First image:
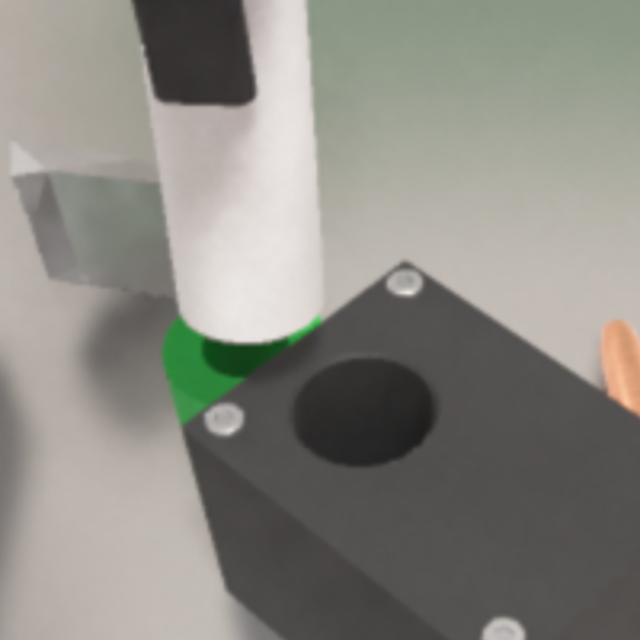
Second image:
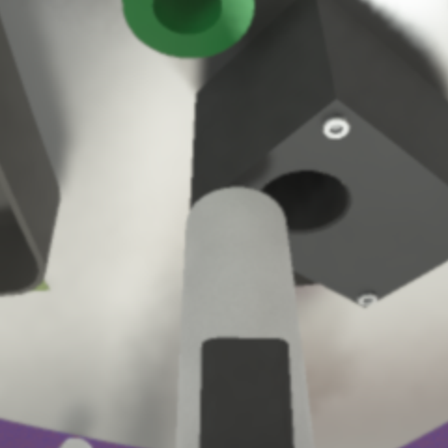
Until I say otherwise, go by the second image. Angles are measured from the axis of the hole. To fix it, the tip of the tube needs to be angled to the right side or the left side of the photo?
It needs to be angled to the right side.
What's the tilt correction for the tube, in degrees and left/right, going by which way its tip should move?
2° right
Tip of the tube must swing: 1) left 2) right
2
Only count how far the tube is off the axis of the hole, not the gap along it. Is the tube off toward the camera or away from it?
toward
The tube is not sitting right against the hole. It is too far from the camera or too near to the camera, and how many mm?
Too near to the camera, by 11.3 mm.
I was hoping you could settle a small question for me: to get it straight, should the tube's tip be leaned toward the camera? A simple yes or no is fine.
Yes
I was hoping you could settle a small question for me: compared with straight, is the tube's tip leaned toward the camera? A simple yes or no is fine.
No
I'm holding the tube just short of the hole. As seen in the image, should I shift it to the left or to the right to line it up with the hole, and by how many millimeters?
To the right, 17.9 mm
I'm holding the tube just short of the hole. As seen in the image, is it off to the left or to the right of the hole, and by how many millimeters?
To the left, 17.9 mm
